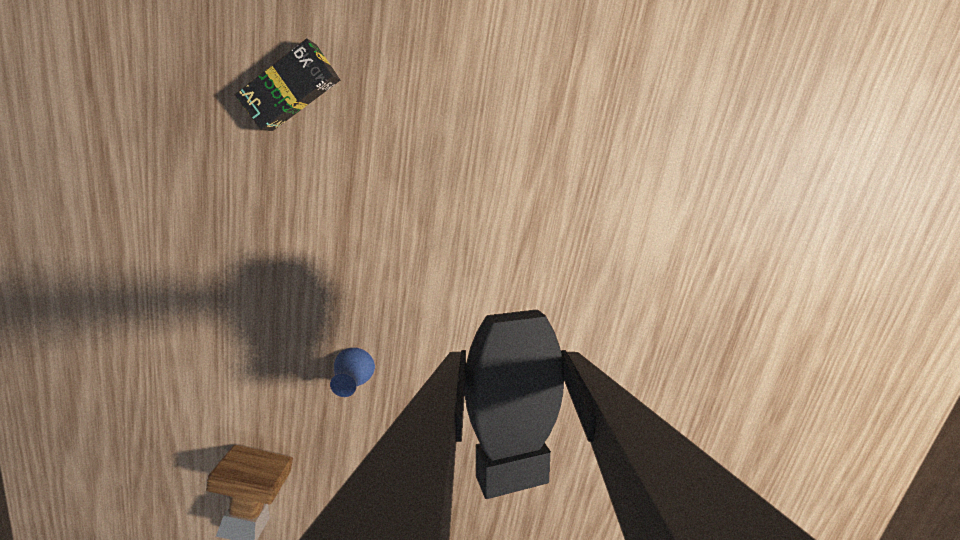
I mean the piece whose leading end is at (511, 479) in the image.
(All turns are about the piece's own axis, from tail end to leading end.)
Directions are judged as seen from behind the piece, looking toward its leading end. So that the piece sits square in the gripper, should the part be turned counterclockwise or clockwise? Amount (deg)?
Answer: 17.6° clockwise
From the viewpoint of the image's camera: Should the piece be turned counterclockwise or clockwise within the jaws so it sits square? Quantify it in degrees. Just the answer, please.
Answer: 17.6° clockwise
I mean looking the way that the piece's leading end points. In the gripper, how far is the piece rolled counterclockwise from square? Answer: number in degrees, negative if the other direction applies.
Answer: 17.6
